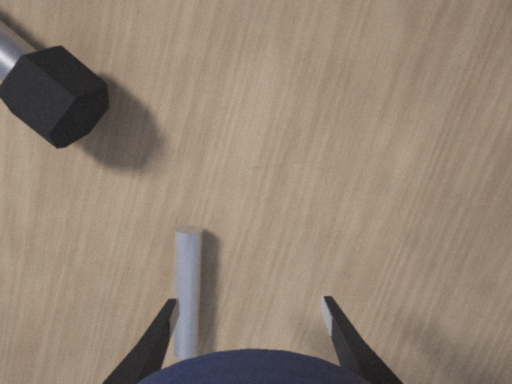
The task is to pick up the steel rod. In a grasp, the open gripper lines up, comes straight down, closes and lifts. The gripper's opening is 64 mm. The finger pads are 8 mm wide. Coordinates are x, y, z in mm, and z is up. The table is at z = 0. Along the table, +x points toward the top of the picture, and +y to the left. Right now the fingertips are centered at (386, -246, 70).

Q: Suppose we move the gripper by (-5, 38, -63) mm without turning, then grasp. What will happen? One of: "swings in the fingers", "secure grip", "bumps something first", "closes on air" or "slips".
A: secure grip

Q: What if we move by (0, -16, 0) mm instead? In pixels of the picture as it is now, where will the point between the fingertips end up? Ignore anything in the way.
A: (285, 304)

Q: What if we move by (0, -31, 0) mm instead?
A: (318, 303)

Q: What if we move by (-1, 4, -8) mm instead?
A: (241, 298)
